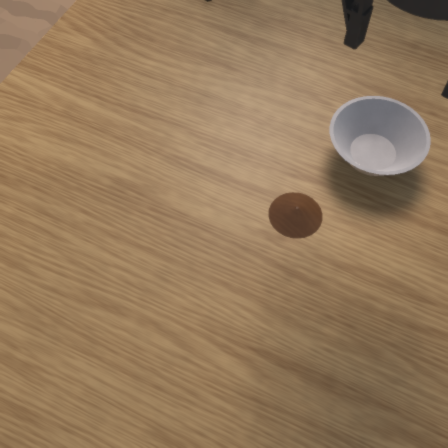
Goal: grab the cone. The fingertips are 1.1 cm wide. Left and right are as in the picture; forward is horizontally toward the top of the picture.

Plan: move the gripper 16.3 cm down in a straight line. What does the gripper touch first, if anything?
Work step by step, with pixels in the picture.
Path of the gripper's tip: [401, 67] to [354, 194]
Height above the table: 14.1 cm to -2.2 cm
After 11.2 cm, a finger hits the bowl at [331, 134].
Answer: The bowl
